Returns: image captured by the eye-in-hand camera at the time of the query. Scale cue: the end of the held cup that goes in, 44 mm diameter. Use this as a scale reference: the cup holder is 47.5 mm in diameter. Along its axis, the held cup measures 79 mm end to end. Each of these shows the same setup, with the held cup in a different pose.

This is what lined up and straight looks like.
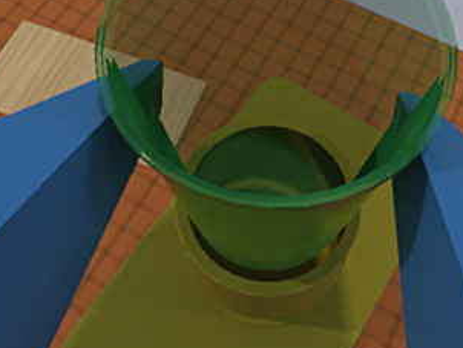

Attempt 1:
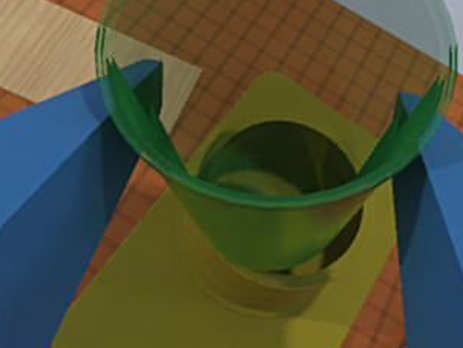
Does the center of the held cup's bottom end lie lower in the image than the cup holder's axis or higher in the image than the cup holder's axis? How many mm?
lower, 2 mm
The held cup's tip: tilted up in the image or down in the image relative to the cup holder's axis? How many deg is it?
down, 1°
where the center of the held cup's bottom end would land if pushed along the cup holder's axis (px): (265, 198)

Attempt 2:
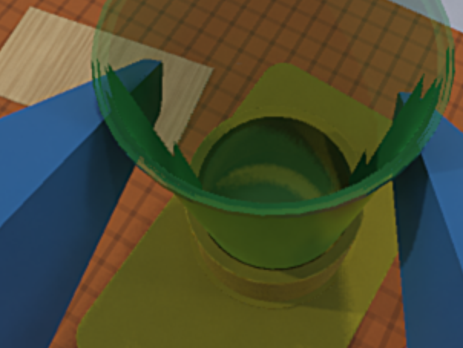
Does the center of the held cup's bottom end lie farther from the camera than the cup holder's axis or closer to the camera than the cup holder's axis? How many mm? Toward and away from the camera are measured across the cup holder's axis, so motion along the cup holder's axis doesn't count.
closer, 3 mm
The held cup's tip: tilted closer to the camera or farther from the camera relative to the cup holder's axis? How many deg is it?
closer, 2°
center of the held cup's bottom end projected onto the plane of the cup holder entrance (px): (275, 198)

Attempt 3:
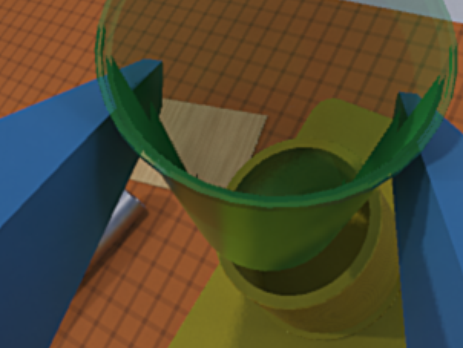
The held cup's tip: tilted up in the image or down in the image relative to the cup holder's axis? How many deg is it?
up, 3°
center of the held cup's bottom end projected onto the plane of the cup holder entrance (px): (291, 216)

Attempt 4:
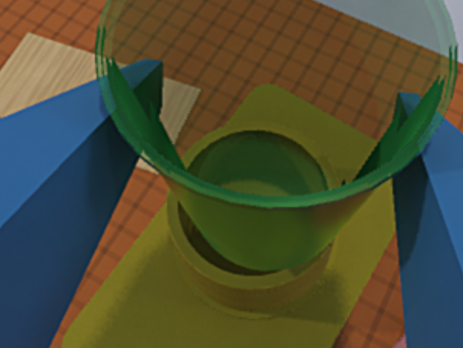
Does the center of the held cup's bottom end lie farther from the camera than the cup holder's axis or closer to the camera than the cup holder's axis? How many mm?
closer, 5 mm
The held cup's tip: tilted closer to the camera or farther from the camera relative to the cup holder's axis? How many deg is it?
farther, 1°
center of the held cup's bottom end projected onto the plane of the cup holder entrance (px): (269, 212)

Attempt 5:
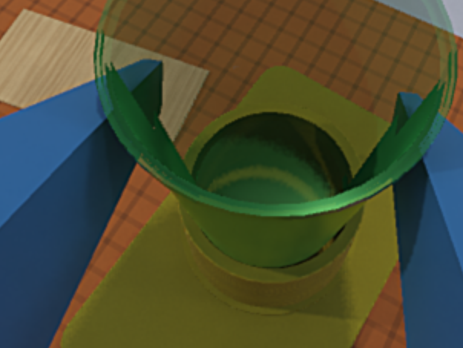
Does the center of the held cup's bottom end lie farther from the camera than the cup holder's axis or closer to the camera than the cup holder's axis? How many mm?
closer, 2 mm
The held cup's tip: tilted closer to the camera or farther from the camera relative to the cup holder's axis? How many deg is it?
farther, 2°
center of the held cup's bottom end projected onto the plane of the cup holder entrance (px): (269, 189)
